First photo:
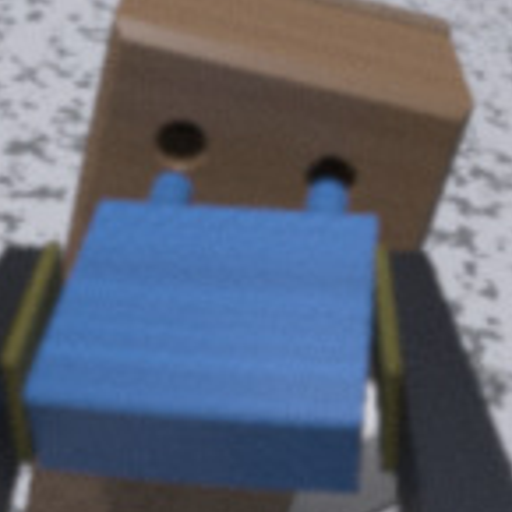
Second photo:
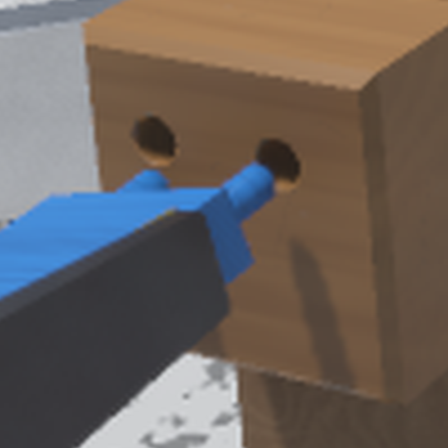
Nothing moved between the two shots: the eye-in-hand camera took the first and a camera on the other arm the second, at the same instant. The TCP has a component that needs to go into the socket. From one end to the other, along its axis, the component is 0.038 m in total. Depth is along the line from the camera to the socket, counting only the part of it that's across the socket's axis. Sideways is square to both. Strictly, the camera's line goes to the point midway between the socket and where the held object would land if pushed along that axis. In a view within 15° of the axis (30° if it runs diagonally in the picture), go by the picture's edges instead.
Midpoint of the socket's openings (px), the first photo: (256, 162)
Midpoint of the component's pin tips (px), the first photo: (250, 191)
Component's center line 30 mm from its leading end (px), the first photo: (206, 386)
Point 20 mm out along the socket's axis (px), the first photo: (253, 263)
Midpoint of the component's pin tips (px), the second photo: (210, 181)
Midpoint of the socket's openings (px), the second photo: (215, 152)
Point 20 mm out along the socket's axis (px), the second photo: (92, 232)
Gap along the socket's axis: 1.3 mm
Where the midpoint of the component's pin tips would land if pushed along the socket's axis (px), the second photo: (218, 176)
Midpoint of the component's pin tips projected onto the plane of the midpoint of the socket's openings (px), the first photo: (250, 185)

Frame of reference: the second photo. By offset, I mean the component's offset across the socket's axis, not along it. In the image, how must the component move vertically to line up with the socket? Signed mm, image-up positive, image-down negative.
+2.3 mm

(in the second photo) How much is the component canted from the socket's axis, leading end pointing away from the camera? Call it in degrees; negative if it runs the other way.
-8

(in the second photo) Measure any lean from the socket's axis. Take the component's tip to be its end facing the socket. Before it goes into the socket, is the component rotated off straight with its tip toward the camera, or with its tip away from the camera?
It's rotated with its tip toward the camera.

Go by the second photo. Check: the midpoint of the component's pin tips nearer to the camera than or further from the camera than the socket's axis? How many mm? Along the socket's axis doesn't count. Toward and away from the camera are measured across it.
Further, 1.5 mm

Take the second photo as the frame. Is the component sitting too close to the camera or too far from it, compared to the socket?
Too far

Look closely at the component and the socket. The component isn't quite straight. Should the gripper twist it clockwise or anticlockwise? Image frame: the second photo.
clockwise

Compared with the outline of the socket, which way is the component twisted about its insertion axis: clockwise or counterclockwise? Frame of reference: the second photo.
It's twisted counterclockwise.
